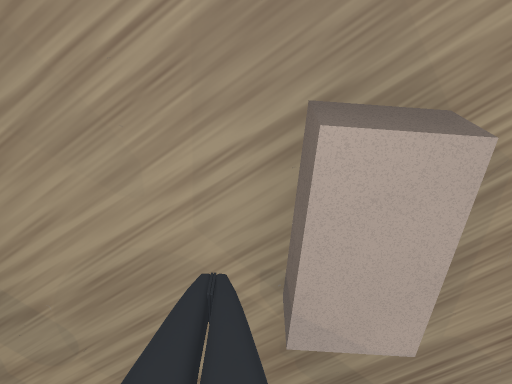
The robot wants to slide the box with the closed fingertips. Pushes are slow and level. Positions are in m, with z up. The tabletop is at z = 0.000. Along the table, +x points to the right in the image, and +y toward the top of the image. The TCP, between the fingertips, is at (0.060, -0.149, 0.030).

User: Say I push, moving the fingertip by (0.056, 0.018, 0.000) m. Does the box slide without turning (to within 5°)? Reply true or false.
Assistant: true
